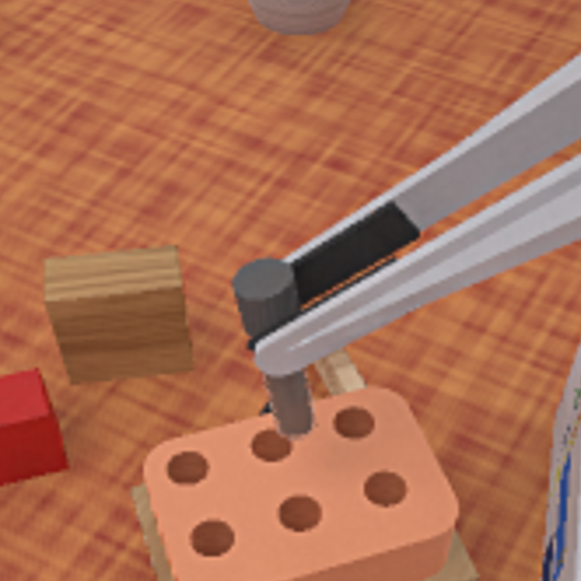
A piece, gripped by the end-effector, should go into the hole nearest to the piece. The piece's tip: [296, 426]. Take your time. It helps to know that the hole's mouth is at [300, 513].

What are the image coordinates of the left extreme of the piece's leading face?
[278, 428]

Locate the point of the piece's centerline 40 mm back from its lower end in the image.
[266, 296]

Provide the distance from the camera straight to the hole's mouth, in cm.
24.8 cm

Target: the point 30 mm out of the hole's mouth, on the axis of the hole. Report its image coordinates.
[298, 441]

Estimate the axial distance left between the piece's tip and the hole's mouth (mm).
27 mm

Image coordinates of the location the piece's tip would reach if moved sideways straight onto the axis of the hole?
[299, 447]

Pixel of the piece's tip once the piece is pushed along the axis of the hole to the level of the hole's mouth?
[298, 492]

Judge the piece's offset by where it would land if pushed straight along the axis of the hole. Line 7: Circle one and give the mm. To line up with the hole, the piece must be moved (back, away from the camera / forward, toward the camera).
Forward, toward the camera, 7 mm

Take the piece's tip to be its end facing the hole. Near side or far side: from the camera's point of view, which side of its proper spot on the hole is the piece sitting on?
Far side

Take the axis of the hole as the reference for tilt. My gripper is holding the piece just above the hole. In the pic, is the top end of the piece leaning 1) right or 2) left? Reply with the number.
2

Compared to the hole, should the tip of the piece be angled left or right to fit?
Left.
